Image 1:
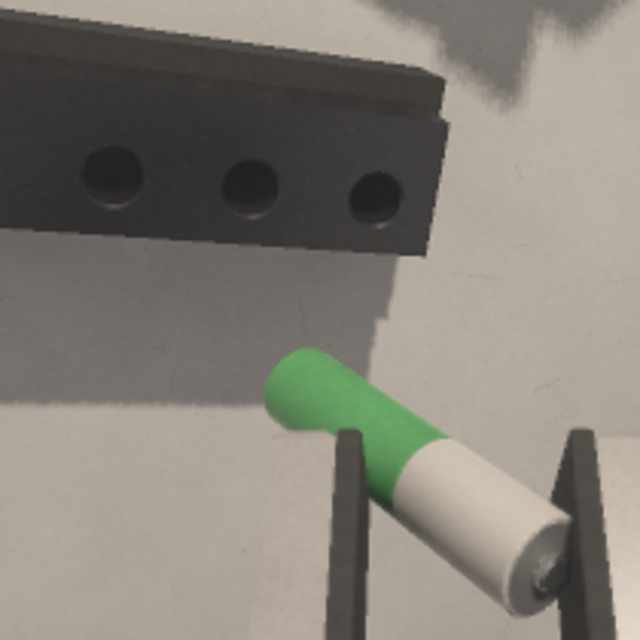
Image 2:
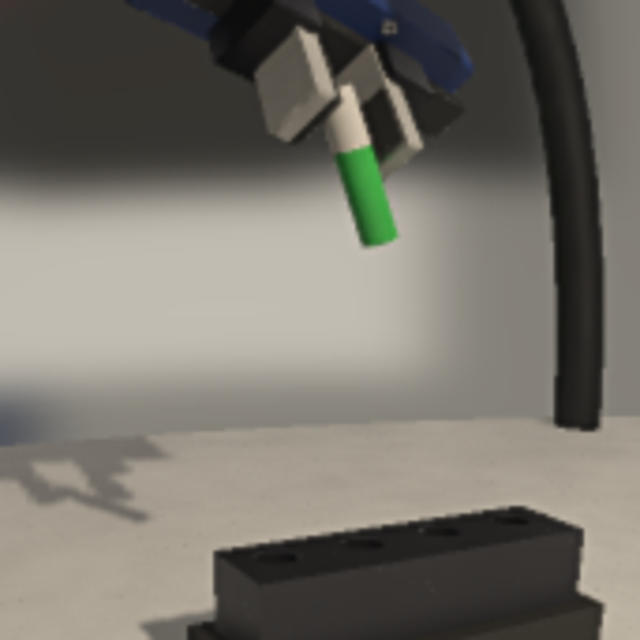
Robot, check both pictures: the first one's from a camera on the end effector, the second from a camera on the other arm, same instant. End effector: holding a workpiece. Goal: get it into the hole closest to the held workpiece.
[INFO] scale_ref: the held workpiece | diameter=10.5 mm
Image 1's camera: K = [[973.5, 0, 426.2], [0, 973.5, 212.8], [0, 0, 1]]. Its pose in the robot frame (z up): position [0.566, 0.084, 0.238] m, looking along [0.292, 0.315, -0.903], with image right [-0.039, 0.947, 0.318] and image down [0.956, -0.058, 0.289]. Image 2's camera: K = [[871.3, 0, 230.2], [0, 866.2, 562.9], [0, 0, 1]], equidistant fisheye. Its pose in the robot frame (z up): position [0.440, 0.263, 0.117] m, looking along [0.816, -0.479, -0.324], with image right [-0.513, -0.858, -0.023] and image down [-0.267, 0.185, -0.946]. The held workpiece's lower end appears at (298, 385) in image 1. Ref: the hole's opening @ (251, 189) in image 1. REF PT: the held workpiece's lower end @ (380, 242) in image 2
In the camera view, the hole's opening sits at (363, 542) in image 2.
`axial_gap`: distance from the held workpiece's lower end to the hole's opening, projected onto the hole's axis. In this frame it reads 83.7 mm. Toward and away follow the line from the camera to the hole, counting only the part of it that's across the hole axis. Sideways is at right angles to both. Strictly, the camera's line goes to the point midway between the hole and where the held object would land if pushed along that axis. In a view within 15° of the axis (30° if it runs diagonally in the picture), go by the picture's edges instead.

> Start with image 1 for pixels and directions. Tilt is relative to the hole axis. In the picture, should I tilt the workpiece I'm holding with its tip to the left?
No
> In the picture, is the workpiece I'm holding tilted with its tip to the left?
Yes
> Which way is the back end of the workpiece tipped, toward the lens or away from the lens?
Away from the lens
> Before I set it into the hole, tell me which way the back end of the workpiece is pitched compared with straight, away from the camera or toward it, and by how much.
Away from the camera by 9°
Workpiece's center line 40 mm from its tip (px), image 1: (516, 546)
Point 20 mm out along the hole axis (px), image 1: (268, 217)
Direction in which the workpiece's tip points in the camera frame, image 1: [-0.62, -0.26, 0.74]
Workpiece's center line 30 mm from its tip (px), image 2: (348, 138)
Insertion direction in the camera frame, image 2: [0.02, 0.95, 0.32]
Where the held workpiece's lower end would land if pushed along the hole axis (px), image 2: (377, 536)
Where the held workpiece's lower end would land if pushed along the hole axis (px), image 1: (217, 202)
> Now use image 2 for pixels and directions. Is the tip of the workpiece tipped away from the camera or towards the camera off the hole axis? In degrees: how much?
Away, 13 degrees
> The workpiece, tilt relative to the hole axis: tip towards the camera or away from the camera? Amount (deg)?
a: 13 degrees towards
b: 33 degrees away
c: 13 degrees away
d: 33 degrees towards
c
